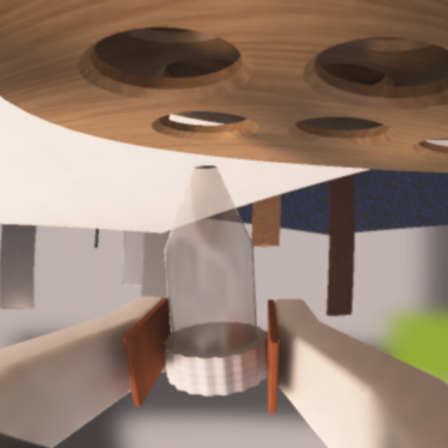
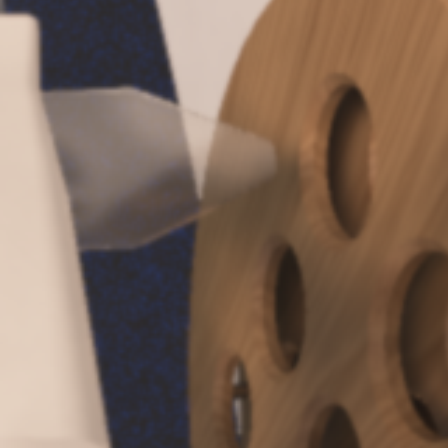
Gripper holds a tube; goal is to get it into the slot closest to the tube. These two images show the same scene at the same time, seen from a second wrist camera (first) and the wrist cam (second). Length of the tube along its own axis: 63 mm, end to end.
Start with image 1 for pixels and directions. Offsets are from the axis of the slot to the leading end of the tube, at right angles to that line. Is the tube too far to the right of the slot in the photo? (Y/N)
Y
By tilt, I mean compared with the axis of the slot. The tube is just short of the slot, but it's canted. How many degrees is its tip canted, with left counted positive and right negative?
+4.1°
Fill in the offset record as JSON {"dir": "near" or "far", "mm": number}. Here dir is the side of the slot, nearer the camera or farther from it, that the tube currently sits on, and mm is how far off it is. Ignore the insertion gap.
{"dir": "far", "mm": 1.2}
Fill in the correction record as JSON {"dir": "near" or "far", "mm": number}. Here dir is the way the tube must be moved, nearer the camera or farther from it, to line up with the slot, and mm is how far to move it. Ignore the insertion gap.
{"dir": "near", "mm": 1.2}
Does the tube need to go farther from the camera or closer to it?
Closer to the camera, by 1.2 mm.
